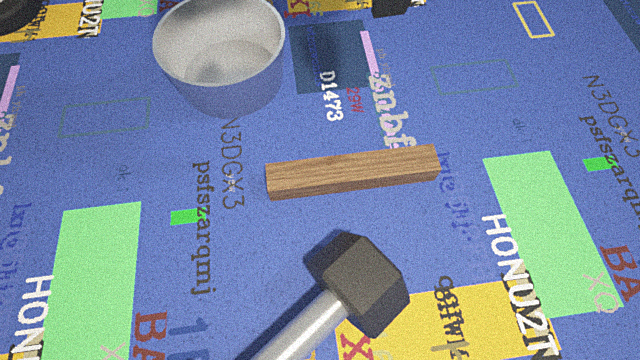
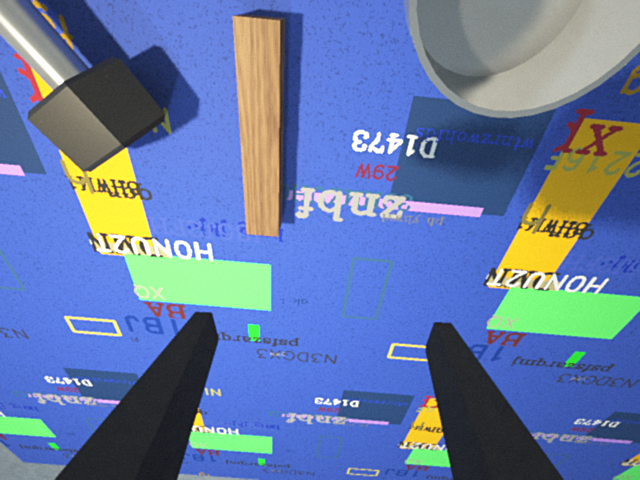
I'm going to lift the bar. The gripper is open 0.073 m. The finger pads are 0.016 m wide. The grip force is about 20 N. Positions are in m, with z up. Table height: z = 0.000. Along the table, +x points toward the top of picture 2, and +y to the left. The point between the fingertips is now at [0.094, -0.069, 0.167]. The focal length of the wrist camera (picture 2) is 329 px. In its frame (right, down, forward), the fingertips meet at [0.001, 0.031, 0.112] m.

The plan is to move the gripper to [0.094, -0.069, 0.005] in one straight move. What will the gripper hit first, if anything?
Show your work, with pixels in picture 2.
Path of the gripper's tip: [321, 329] to [329, 150]
Height above the table: 0.167 m to 0.005 m
After 0.145 m, a finger hits the bar at [276, 166].
Answer: The bar

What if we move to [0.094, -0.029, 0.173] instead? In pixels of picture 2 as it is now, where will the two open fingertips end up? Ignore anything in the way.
[89, 336] and [309, 346]

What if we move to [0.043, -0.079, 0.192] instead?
[246, 466] and [443, 476]

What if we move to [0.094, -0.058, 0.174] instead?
[175, 341] and [400, 352]

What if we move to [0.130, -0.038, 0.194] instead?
[2, 309] and [343, 324]

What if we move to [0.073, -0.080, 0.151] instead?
[261, 327] and [435, 335]

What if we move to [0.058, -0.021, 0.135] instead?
[150, 316] and [299, 323]

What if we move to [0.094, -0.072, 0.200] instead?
[190, 425] and [469, 438]
